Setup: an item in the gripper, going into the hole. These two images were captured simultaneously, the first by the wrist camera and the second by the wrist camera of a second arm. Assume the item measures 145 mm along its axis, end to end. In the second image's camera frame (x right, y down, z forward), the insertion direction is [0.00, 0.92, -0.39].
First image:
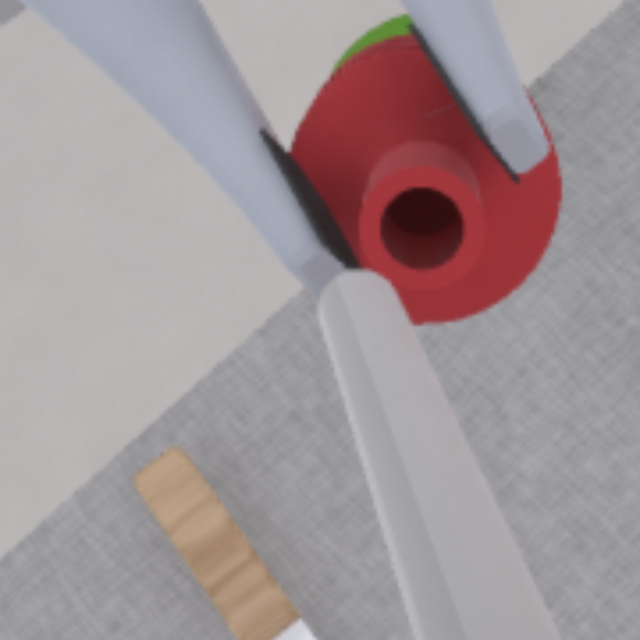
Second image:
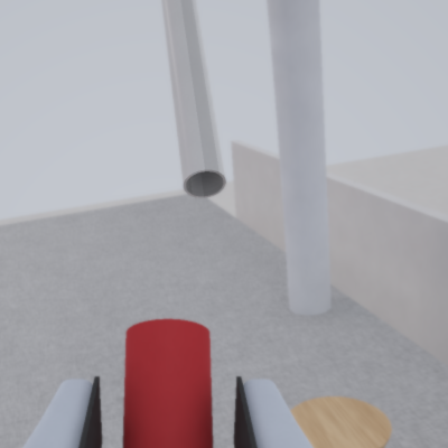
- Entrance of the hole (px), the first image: [422, 228]
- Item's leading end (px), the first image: [359, 309]
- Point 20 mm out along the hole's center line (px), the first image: [421, 252]
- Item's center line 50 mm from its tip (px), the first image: [404, 426]
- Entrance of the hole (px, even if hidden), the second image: [168, 334]
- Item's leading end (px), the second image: [204, 184]
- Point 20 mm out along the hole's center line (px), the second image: [168, 251]
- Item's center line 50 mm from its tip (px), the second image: [184, 44]
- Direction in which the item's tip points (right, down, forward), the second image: [0.08, 0.87, -0.49]
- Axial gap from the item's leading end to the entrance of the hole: 3.7 cm
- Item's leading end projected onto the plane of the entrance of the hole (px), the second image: [208, 332]
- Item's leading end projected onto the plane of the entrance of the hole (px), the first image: [368, 257]
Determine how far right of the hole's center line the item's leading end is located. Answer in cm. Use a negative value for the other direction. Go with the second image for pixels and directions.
+0.9
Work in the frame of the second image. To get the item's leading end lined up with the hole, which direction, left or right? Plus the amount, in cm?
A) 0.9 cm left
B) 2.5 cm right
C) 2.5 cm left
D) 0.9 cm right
A
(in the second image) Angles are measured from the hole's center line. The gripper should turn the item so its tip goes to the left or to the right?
So the tip goes to the left.
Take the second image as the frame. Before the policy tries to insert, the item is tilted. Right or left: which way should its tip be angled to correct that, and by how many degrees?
Left, 5 degrees
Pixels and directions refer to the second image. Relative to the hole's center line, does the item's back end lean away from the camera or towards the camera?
Away
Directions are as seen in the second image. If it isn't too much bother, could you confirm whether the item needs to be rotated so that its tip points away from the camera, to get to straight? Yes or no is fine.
Yes
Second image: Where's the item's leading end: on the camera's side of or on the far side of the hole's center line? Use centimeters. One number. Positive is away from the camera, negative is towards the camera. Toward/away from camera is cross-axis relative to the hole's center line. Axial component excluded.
-0.1
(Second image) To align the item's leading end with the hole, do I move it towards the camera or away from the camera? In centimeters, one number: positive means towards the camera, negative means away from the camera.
-0.1
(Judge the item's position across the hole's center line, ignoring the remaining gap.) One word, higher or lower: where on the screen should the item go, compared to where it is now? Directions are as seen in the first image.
higher
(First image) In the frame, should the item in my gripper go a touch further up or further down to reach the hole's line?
up
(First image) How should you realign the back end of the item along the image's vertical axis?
Tilt it up
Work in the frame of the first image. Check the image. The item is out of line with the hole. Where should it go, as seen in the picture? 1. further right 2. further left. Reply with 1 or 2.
1
